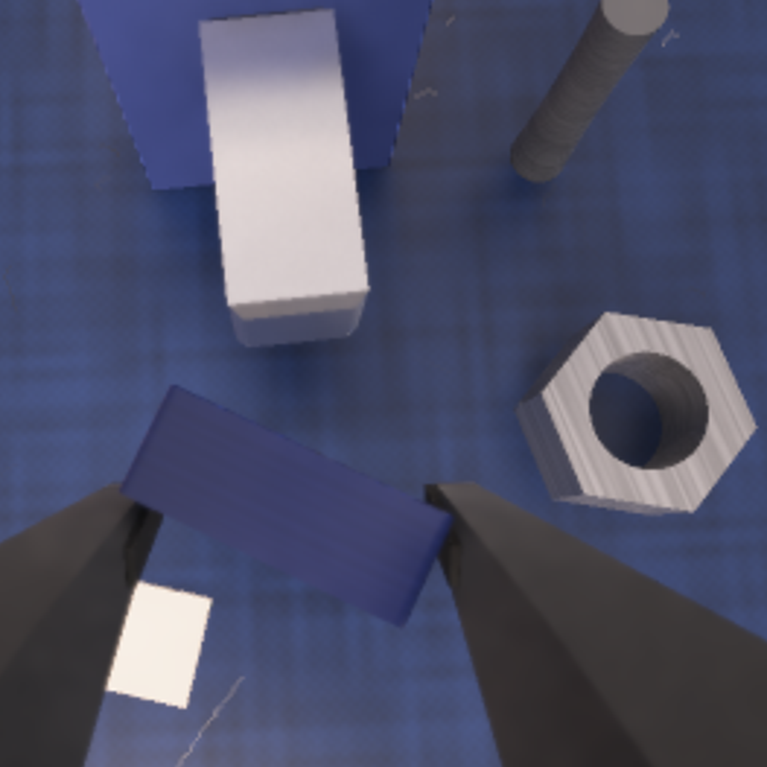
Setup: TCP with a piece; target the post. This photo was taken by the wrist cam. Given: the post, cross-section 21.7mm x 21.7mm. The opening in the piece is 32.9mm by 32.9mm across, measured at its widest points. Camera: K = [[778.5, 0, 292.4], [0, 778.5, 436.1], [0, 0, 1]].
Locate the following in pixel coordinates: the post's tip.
(299, 328)
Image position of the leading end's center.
(309, 458)
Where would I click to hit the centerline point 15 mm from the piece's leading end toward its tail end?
(269, 543)
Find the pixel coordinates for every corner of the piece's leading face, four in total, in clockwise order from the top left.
(168, 381), (457, 518), (410, 513), (205, 416)
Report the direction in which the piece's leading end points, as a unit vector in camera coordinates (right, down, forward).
[0.43, -0.90, 0.08]
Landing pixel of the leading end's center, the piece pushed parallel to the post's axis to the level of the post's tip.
(294, 327)
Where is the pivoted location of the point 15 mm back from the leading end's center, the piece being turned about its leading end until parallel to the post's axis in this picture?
(320, 552)
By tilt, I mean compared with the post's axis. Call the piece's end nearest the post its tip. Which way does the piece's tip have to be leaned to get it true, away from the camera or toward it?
Away
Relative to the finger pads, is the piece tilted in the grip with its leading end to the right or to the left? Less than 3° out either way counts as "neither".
right
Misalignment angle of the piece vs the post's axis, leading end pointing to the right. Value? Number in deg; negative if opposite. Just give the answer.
32
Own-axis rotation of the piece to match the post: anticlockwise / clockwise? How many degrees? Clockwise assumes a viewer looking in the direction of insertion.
0°
